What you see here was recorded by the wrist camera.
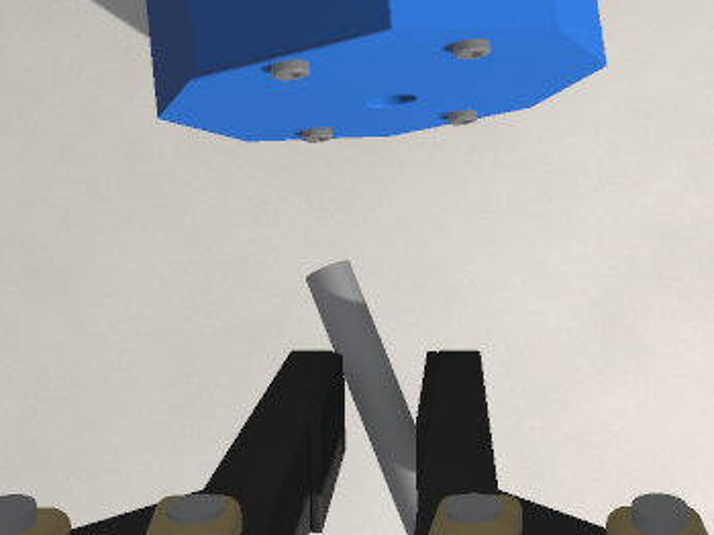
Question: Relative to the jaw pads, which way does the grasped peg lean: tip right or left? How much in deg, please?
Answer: left, 23°
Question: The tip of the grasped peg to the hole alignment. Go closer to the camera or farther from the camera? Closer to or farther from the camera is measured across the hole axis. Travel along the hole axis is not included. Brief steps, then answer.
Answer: Tip at (327, 270), hole at (391, 101)
Gap along the axis ≈ 22.3 mm
Pushed straight in, it lands at (306, 89)
Its miss has a component of 20.9 px closer to the camera
Scale that way ≈ 1.83 px/mm
Offset = 20.9 / 1.83 = 11.4 mm
=> farther
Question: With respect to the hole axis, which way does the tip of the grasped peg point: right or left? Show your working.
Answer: Tip at (327, 270)
20 mm back along its center line: (390, 426)
If it were straight, that would be at (347, 438)
The difference has a component of 44.2 px right
At about 8.62 px/mm, that's 44.2 / 8.62 = 5.1 mm
Its back end leans asin(5.1 / 20) = 15° that way, so its tip points left
=> left
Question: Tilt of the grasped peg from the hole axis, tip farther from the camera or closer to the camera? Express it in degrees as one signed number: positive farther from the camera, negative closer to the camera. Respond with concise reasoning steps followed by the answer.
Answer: If it were straight, the grasped peg would be seen about 84° from end-on
It's seen about 79° from end-on
Its back end leans 84 - 79 = 5° closer to the camera, so its tip points farther from the camera
=> 5
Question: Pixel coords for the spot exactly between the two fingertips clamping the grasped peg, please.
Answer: (386, 400)
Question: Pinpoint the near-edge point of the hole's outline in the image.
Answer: (391, 95)
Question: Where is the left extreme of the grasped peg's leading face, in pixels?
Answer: (305, 279)
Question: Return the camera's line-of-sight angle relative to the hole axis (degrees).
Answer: 77°
